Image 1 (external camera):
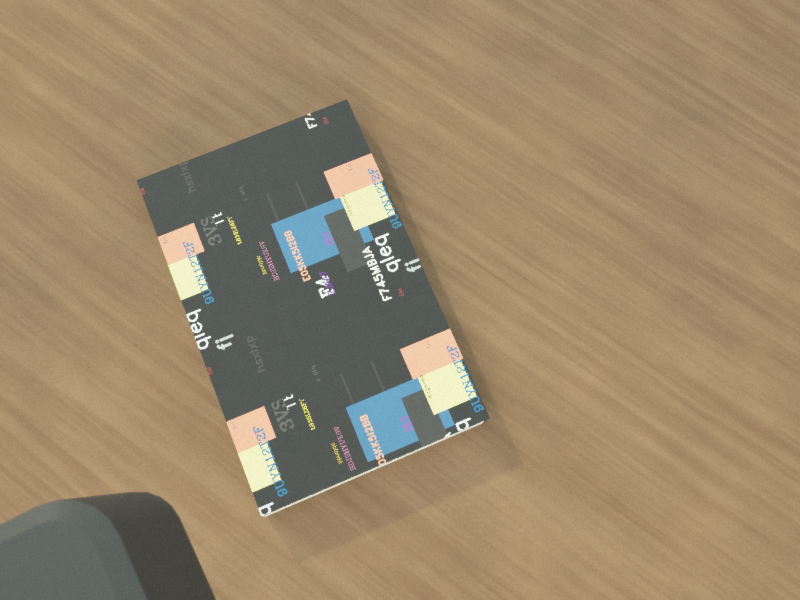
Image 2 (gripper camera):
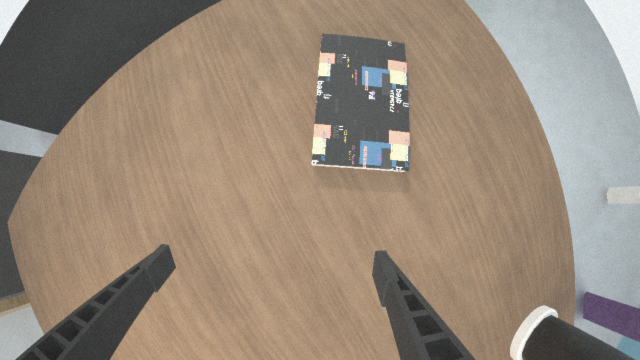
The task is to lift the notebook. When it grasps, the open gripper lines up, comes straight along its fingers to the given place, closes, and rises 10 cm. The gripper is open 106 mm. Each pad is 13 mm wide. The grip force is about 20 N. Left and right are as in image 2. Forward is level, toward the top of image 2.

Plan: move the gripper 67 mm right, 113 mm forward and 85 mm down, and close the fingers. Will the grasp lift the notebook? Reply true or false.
true
